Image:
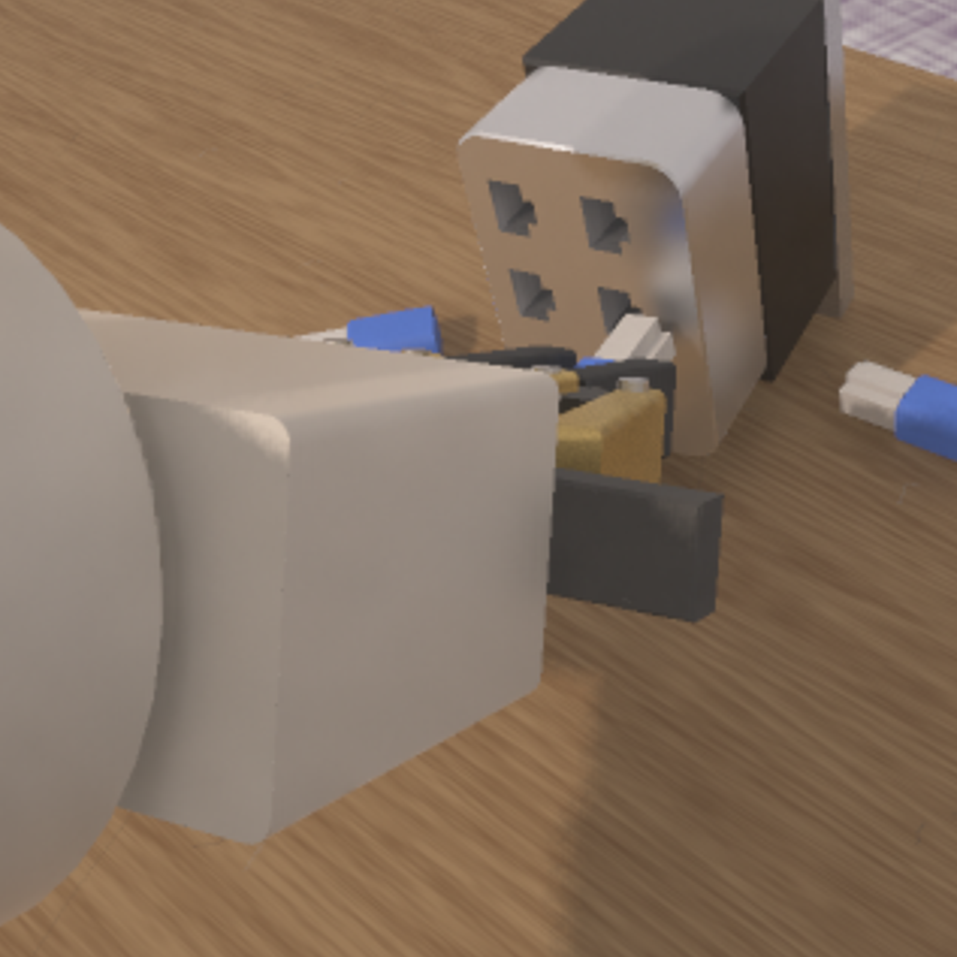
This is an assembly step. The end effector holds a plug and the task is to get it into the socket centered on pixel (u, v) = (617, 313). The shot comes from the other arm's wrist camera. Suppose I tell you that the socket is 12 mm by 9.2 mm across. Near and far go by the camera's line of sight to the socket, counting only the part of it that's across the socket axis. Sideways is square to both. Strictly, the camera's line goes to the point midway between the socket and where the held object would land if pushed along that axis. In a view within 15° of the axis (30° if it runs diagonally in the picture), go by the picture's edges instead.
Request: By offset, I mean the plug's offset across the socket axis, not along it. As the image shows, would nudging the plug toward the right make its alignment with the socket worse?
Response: Yes
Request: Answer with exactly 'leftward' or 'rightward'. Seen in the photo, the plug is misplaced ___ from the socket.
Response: rightward
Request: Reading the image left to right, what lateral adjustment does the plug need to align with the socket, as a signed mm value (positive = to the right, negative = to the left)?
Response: -7.8 mm
